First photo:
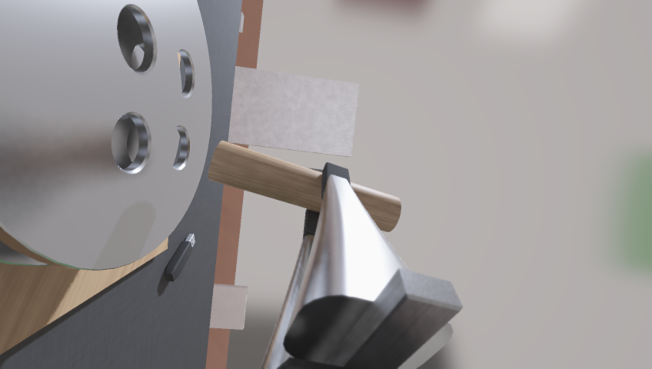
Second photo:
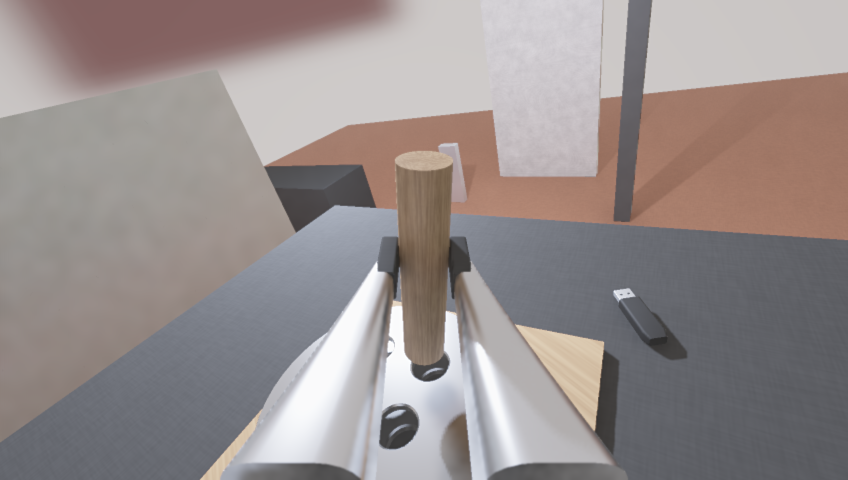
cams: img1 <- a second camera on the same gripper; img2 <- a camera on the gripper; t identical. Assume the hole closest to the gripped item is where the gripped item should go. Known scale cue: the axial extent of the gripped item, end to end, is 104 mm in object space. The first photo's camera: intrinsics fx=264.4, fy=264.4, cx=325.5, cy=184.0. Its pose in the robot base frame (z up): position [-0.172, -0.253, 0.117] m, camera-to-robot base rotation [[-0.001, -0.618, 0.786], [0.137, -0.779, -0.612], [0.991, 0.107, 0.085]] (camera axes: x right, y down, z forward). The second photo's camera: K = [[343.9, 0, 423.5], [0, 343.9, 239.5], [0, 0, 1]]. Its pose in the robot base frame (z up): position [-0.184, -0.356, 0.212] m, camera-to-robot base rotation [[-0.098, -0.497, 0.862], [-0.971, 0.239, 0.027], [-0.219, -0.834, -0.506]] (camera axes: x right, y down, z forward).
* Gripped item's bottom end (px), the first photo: (216, 160)
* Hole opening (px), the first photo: (180, 147)
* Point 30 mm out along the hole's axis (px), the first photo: (236, 154)
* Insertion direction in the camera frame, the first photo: [-0.99, -0.11, -0.09]
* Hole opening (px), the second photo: (429, 363)
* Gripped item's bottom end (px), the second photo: (424, 348)
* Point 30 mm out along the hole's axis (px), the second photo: (418, 327)
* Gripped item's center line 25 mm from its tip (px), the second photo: (424, 314)
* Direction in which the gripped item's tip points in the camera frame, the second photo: [0.00, 0.85, 0.53]
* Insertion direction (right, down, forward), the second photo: [0.22, 0.83, 0.51]
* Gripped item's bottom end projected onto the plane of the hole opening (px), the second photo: (432, 373)
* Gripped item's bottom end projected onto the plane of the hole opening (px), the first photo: (174, 155)
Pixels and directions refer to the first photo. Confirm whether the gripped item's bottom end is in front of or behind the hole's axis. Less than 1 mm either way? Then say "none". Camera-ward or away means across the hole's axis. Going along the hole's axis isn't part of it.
In front
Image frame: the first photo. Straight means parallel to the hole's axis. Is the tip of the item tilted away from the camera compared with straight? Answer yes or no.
no
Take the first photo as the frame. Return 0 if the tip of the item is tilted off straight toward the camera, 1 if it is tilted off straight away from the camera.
0
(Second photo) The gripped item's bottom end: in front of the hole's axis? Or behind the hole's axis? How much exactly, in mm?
7.1 mm in front
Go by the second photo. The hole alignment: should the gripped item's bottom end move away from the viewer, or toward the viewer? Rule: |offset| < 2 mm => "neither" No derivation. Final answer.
Away
